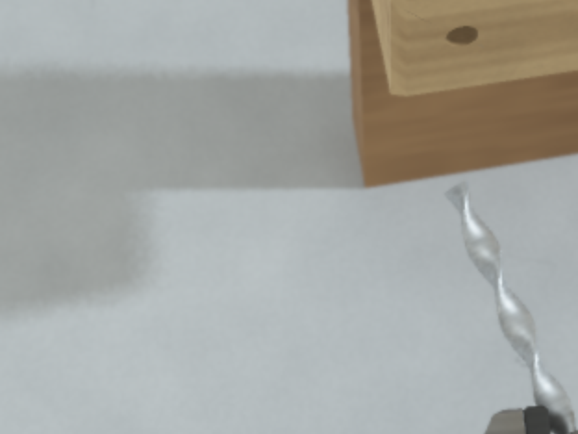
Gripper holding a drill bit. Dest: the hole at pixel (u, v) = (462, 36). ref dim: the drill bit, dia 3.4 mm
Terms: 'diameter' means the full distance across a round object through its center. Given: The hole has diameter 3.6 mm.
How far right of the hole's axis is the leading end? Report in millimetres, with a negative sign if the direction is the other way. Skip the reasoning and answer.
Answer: -4.4
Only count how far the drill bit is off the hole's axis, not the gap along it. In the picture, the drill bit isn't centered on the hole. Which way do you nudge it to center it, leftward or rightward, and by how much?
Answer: Rightward, 4.4 mm
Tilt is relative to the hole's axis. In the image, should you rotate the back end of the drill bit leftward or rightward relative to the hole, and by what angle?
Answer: Leftward, 11°
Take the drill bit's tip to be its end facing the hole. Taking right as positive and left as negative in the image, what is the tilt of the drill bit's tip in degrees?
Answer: -11°
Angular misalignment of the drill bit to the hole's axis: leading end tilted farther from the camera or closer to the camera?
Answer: Closer
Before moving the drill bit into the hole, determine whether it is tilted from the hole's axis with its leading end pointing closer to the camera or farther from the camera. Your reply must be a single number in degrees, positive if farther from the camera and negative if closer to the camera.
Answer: -15
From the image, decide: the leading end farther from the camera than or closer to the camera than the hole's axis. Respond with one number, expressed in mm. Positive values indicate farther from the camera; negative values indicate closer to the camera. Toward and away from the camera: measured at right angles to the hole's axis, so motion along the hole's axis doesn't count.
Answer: +8.0
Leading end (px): x=455, y=187
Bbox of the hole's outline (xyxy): [445, 26, 478, 46]
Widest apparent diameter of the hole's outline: 34 px
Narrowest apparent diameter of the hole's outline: 19 px
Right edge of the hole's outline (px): x=478, y=32
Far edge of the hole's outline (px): x=464, y=45
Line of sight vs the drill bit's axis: 78°
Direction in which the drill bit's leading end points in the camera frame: [-0.41, -0.83, 0.38]
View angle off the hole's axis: 56°
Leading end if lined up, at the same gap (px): x=488, y=140
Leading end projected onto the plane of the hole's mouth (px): x=432, y=84
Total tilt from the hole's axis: 19°
